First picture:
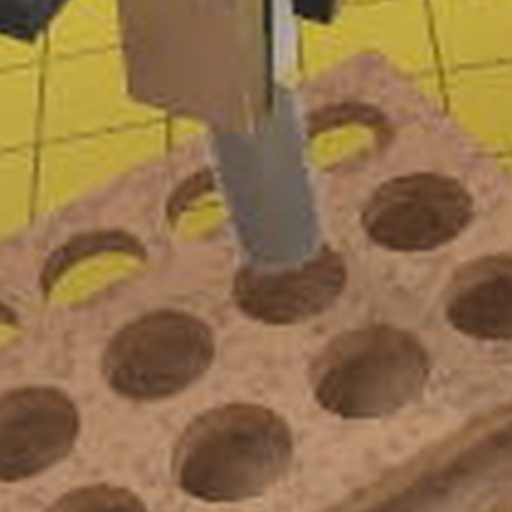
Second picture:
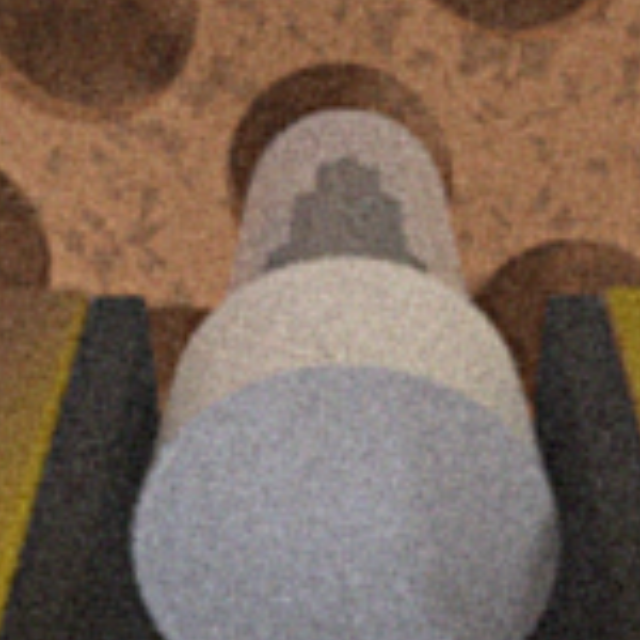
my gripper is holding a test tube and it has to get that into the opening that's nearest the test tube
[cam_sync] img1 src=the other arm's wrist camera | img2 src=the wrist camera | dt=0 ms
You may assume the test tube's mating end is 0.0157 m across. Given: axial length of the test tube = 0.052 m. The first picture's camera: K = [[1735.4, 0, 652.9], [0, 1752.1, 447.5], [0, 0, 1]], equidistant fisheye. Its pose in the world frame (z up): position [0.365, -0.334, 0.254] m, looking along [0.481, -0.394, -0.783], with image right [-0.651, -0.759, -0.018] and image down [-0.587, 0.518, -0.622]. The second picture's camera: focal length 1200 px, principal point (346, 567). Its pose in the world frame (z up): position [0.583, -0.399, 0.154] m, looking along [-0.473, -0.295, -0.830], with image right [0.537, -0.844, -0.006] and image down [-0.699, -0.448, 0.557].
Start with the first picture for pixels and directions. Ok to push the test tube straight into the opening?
Yes. It's lined up and straight, so push it straight in.
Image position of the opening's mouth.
(289, 281)
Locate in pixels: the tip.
(281, 242)
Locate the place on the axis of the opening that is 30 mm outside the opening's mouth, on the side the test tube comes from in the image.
(257, 145)
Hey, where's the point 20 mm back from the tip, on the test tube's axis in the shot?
(258, 150)
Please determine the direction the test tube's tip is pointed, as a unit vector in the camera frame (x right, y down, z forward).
[0.02, 0.63, 0.78]
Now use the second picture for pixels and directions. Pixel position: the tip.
(346, 208)
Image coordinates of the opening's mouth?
(338, 183)
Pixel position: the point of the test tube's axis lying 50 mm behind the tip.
(346, 538)
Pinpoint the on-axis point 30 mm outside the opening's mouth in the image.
(333, 316)
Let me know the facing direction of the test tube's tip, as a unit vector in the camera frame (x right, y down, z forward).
[0.00, -0.55, 0.83]
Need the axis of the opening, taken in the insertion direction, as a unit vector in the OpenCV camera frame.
[0.01, -0.56, 0.83]
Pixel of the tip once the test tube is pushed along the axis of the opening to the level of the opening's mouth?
(346, 179)
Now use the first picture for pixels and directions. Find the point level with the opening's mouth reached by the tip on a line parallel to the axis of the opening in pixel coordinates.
(289, 277)
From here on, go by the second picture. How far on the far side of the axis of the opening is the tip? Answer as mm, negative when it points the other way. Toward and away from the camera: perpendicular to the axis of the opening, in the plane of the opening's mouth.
-0.3
